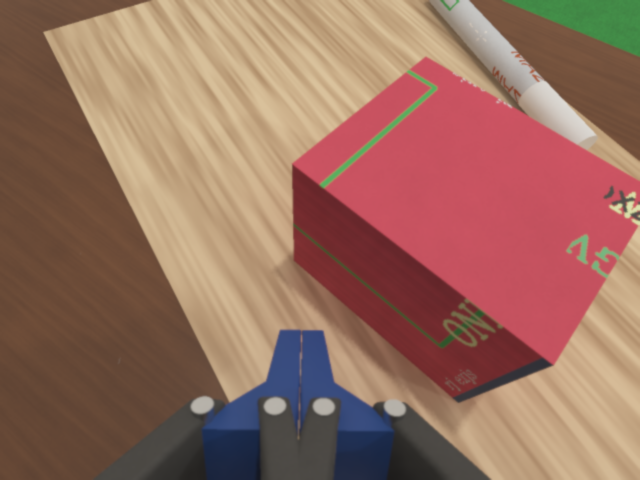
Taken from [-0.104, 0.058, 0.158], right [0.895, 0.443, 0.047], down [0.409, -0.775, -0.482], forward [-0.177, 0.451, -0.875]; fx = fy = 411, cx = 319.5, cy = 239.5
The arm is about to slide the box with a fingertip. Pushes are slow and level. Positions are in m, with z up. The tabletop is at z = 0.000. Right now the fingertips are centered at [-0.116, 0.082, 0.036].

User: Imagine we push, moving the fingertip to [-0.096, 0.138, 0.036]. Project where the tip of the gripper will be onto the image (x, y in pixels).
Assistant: [428, 240]

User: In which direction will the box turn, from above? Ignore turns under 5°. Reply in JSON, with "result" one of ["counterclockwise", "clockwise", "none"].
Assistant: {"result": "none"}
